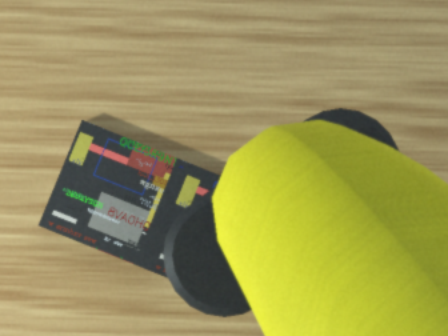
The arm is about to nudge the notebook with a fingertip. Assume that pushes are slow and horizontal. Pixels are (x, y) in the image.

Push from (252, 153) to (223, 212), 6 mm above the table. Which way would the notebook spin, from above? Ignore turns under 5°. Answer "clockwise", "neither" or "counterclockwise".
clockwise
